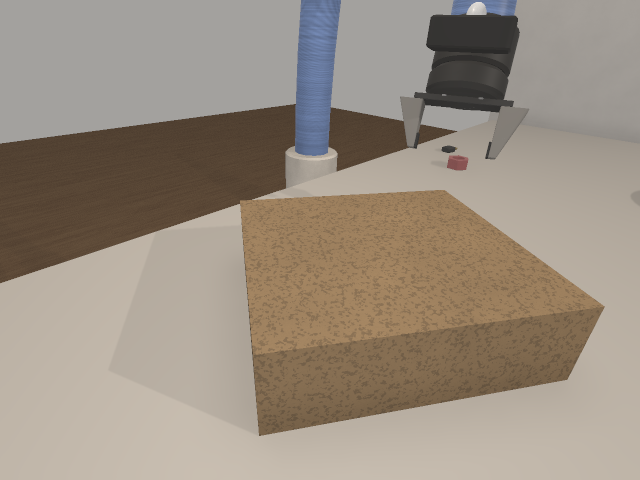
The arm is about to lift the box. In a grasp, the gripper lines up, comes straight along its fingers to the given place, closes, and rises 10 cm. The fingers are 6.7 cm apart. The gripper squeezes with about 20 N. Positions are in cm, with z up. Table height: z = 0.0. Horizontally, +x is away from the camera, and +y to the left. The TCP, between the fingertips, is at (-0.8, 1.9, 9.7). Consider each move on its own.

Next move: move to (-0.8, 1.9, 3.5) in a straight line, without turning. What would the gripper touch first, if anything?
Nothing

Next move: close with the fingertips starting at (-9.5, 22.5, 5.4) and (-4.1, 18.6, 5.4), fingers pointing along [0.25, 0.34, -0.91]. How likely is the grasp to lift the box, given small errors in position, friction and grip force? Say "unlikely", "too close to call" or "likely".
unlikely

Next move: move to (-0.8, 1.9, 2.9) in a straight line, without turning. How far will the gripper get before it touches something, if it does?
All the way

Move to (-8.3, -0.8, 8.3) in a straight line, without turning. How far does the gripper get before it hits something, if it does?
All the way
